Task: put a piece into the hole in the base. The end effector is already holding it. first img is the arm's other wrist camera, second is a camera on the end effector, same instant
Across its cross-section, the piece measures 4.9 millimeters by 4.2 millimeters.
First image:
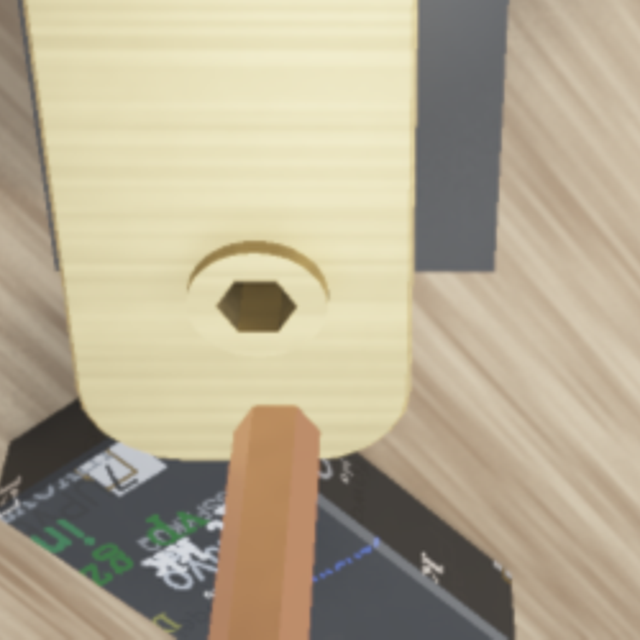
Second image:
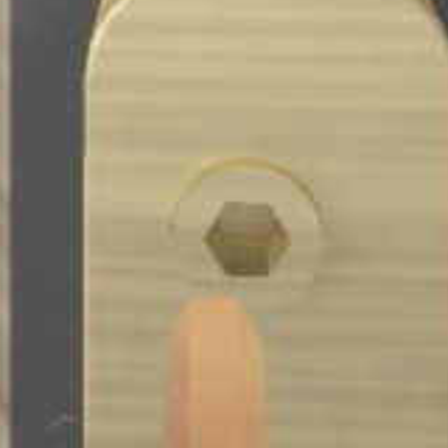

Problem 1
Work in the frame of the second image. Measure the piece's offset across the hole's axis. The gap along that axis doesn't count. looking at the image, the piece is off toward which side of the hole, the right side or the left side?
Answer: the left side
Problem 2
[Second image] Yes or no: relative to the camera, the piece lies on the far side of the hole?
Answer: Yes
